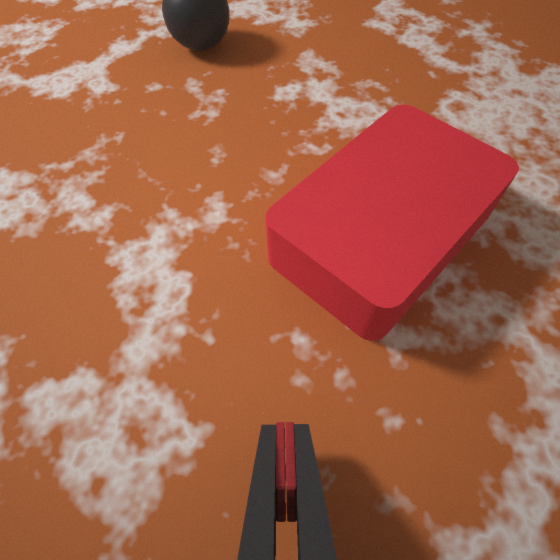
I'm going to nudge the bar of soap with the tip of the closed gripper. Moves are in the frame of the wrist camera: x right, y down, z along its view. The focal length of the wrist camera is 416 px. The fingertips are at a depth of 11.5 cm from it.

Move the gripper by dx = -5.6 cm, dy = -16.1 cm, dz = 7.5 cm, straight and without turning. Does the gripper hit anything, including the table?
No

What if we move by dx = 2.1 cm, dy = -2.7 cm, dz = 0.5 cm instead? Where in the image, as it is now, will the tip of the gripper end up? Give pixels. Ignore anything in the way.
(356, 337)

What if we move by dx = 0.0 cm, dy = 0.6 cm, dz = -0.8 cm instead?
(287, 473)
